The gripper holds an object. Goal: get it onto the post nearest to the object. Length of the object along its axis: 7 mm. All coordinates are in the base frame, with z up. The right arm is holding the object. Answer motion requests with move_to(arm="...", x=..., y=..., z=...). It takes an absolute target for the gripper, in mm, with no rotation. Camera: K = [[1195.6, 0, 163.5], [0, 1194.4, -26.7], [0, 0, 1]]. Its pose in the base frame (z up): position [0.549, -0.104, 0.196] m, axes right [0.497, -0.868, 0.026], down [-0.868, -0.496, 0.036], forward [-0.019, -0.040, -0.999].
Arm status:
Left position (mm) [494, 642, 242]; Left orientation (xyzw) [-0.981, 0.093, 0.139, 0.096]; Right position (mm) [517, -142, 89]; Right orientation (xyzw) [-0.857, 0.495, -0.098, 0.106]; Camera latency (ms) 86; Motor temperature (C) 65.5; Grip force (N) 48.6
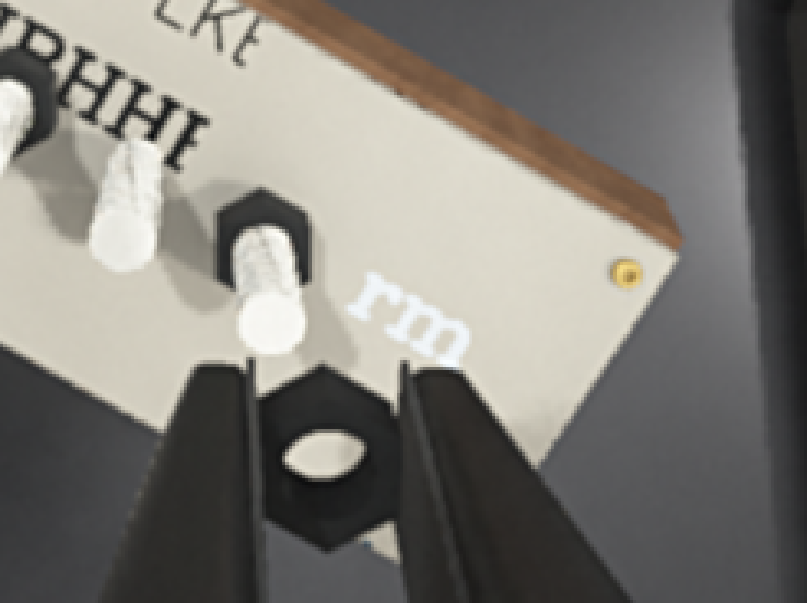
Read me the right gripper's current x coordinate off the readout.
517 mm

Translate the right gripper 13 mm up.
move_to(arm="right", x=517, y=-142, z=102)
